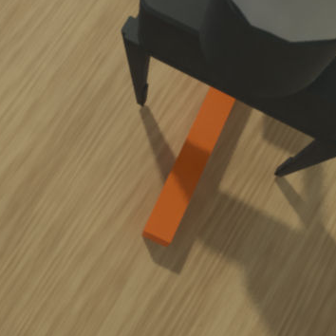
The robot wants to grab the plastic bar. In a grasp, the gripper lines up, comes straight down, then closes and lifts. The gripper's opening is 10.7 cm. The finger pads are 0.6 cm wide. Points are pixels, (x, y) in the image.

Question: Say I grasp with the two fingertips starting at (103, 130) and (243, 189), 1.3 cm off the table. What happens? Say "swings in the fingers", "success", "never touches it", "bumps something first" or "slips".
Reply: success
